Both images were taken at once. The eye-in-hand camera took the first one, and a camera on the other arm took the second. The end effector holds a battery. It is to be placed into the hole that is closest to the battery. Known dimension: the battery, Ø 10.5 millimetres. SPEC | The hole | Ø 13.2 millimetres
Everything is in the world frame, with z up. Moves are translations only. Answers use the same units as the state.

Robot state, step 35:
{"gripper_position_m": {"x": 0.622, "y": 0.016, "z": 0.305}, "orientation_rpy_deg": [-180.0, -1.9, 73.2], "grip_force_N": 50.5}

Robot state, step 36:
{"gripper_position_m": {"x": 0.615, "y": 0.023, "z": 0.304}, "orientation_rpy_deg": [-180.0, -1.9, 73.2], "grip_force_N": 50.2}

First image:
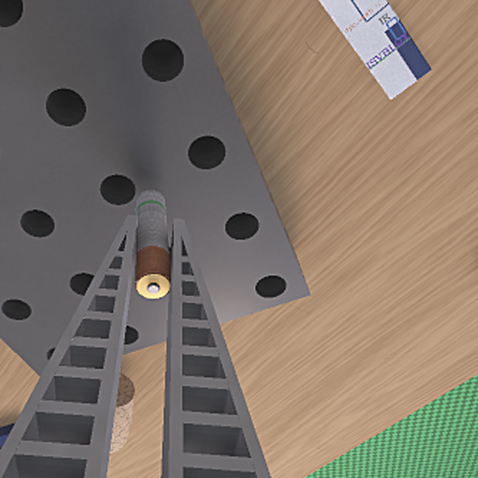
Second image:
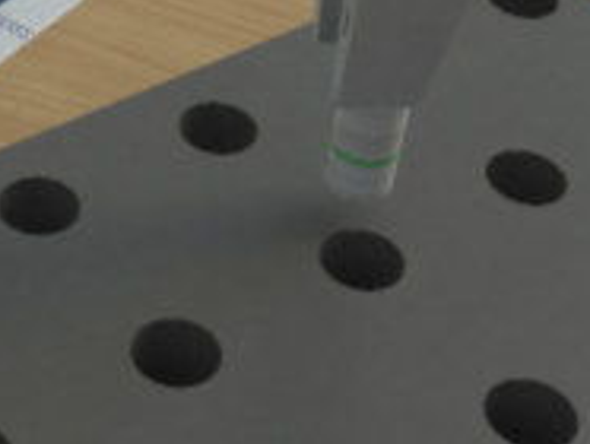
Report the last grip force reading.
50.2 N
